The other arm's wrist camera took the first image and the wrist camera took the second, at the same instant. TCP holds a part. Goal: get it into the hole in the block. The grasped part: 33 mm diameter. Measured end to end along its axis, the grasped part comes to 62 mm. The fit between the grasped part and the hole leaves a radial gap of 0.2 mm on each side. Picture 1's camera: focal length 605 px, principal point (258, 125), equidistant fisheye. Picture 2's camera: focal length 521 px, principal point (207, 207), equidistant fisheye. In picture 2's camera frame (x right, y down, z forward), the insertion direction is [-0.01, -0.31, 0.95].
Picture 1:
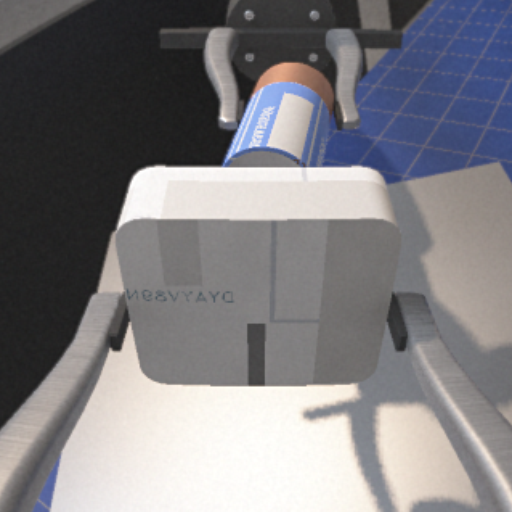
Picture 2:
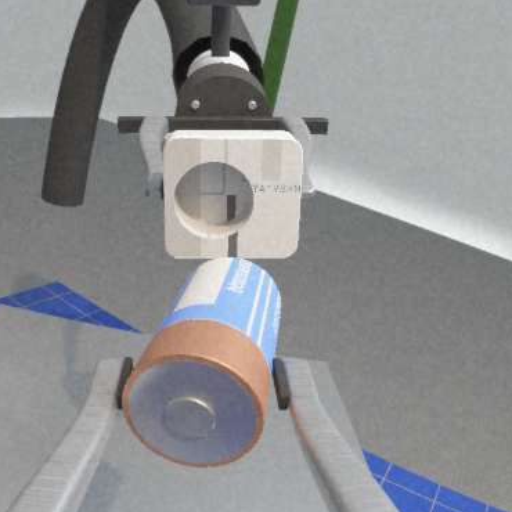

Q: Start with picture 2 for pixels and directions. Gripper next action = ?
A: Swing the part's tail end 11 deg right and 5 deg to the far side, pivoting on its tip. Move the part 0.003 m left and 0.018 m to the near side. Then guide it straight in.

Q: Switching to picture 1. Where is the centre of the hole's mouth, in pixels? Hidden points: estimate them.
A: (290, 259)

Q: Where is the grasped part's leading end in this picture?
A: (267, 188)

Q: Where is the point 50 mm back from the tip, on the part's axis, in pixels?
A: (290, 111)

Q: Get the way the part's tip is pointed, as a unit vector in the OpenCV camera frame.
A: [-0.20, 0.53, -0.83]

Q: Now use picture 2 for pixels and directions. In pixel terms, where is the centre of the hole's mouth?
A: (213, 201)

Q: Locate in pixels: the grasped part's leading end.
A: (231, 303)

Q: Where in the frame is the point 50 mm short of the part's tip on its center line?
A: (200, 389)

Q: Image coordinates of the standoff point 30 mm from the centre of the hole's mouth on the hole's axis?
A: (215, 226)

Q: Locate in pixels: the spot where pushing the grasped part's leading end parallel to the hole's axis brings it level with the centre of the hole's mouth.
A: (224, 241)

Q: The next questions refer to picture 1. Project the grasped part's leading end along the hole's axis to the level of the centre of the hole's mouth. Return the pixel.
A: (270, 310)

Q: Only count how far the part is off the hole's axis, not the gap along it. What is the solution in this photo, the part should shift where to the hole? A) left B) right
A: B
